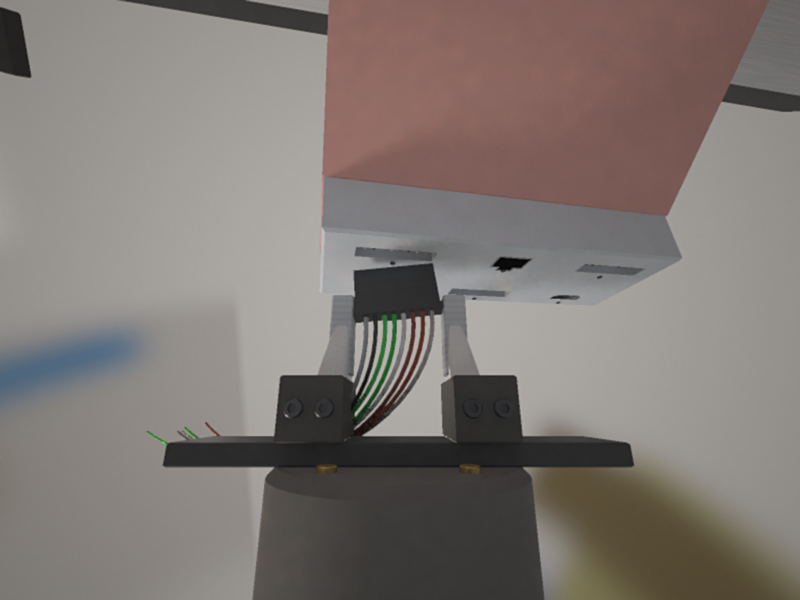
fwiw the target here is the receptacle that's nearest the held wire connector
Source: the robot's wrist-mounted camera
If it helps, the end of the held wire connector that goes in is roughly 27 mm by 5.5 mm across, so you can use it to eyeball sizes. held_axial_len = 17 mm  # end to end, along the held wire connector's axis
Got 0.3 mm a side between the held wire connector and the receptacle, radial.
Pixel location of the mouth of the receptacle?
(396, 254)

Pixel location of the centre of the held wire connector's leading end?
(393, 270)

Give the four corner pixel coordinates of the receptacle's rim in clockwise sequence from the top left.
(356, 246), (437, 252), (432, 261), (354, 256)

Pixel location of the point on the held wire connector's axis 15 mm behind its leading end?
(398, 308)

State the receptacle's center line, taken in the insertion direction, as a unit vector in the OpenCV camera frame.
[-0.04, -0.92, 0.39]

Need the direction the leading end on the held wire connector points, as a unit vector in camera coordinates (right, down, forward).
[-0.11, -0.85, 0.51]

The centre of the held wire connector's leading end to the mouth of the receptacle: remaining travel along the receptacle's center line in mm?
4.1 mm

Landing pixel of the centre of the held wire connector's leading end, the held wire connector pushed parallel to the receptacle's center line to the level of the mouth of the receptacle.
(392, 260)

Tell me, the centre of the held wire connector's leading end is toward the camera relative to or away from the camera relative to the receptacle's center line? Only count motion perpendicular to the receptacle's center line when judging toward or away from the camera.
Away

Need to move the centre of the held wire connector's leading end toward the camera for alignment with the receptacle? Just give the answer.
Yes

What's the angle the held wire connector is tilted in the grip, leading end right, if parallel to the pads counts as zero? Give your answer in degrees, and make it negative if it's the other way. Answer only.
-6

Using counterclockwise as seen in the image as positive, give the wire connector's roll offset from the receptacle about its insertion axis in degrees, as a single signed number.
12

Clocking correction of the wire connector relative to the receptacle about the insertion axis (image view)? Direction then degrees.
CW 12 deg

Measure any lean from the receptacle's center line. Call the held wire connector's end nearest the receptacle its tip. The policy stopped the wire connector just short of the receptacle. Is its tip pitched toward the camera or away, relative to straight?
Its tip is pitched away from the camera.

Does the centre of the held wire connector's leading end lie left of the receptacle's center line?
Yes

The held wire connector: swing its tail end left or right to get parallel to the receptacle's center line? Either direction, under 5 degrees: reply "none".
none

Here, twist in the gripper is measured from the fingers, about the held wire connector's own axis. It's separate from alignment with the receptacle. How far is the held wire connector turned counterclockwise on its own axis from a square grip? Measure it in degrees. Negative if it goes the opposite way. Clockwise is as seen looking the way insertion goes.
1
